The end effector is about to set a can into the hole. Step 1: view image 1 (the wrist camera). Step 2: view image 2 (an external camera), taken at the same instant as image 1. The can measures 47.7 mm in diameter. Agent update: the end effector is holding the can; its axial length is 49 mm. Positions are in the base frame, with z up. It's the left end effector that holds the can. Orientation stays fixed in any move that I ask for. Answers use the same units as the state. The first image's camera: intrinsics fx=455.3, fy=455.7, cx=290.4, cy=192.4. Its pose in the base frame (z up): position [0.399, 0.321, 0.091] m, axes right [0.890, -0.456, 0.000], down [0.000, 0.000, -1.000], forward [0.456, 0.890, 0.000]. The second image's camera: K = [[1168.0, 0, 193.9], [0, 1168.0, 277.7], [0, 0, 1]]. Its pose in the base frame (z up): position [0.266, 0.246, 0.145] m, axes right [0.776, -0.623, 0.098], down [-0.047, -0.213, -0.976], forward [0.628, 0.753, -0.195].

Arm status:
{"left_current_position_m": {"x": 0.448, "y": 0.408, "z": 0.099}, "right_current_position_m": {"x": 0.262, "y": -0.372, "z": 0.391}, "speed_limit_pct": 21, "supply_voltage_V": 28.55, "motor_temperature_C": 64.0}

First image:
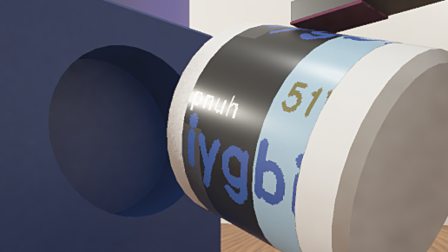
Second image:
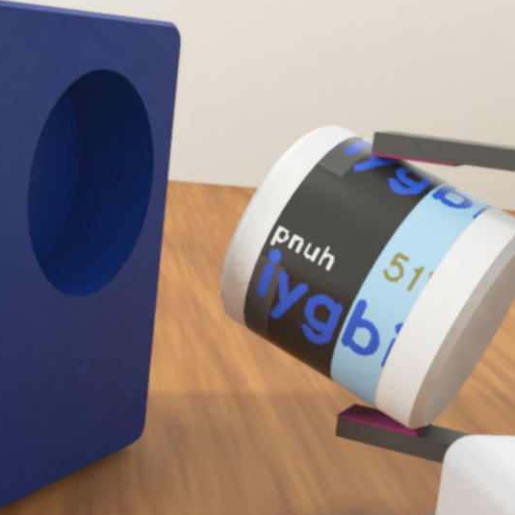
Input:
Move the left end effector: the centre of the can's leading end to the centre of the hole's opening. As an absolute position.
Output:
{"x": 0.428, "y": 0.451, "z": 0.100}
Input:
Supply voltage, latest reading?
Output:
28.55 V
